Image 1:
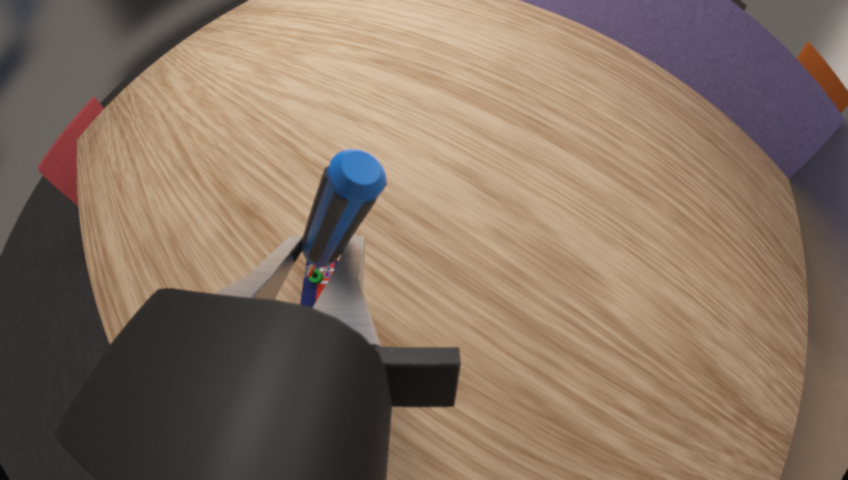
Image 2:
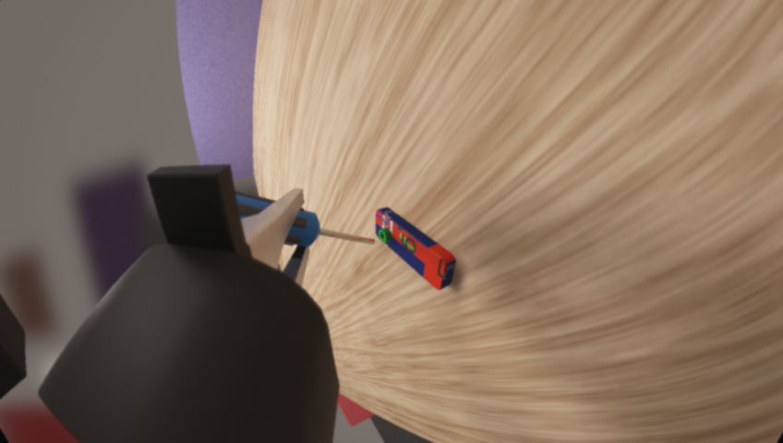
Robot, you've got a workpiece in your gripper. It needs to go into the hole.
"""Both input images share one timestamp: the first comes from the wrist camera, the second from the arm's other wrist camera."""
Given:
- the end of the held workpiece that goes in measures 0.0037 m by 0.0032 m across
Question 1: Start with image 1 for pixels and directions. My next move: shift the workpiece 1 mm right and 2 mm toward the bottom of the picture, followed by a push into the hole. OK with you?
Not yet. That move goes the wrong way. Swing the workpiece's rear end 28 deg left, pivoting on its leading end. Move the workpiece 1 mm right and 2 mm toward the top of the picture. Then guide it straight in.
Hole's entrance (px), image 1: x=314, y=275
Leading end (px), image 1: x=309, y=274
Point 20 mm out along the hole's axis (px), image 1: x=303, y=263
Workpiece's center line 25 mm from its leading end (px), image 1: x=315, y=261
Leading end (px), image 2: x=373, y=242
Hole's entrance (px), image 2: x=382, y=236
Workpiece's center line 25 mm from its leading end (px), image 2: x=339, y=235
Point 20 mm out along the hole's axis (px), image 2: x=353, y=245
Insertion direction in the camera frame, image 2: [0.82, -0.23, 0.52]
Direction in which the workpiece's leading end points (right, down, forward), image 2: [0.70, 0.21, 0.68]
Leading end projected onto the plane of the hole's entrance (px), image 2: x=384, y=238
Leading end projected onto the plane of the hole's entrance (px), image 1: x=313, y=278
